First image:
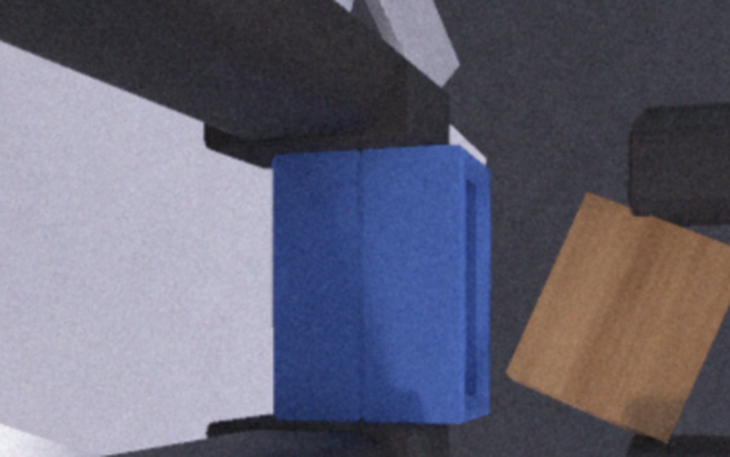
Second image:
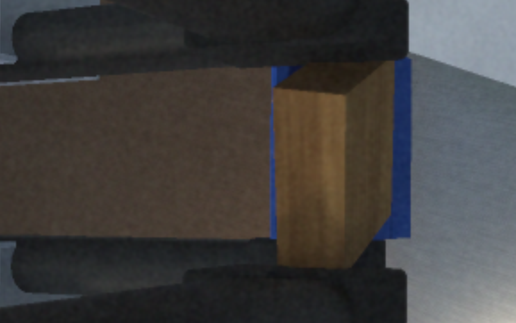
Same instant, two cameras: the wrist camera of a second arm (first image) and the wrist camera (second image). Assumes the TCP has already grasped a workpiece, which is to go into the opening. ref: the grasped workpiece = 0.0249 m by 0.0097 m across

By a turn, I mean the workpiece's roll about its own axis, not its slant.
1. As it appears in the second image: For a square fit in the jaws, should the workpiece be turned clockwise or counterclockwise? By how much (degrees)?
counterclockwise, 8°
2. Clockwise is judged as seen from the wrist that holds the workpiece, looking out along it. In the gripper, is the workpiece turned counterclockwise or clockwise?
clockwise
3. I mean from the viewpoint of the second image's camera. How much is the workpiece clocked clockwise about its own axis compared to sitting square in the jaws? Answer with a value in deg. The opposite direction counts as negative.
8
